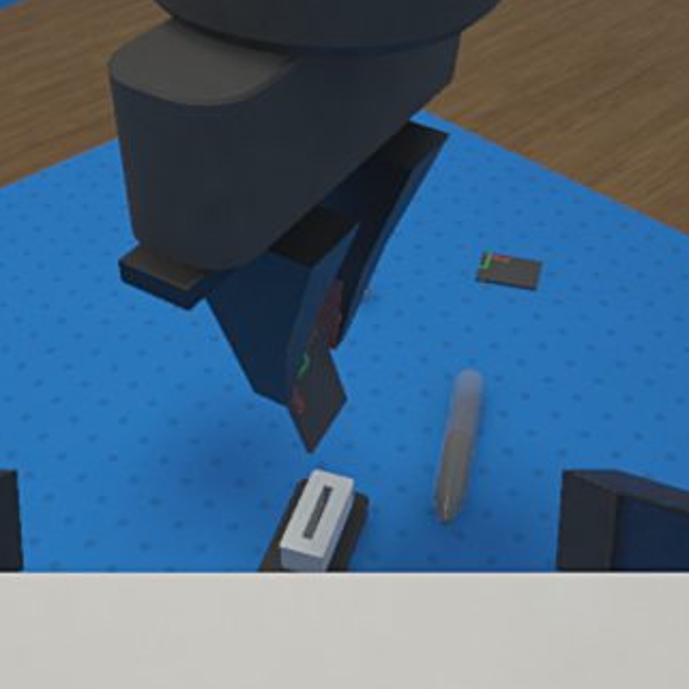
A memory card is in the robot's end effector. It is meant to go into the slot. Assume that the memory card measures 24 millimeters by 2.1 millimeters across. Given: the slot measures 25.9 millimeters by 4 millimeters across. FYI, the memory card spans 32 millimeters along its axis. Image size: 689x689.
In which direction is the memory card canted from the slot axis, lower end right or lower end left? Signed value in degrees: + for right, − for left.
16
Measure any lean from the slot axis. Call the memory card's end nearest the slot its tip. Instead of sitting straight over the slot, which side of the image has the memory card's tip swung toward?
Right
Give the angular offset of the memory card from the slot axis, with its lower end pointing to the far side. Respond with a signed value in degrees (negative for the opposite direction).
1
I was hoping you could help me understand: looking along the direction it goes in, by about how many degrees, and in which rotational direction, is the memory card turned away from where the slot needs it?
12° clockwise
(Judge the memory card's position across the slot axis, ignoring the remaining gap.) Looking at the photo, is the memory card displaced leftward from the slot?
No
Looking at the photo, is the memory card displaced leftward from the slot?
No
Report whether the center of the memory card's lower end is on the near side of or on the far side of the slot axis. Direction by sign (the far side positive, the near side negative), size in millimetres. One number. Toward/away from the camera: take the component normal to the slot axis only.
-0.6
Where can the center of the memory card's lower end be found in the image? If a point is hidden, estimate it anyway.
(327, 426)
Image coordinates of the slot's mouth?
(317, 511)
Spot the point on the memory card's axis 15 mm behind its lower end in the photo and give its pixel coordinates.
(315, 394)
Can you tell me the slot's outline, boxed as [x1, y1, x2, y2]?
[301, 485, 333, 540]
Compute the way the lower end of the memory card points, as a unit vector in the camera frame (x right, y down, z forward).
[0.30, 0.57, 0.77]
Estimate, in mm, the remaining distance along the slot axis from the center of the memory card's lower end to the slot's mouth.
46.9 mm
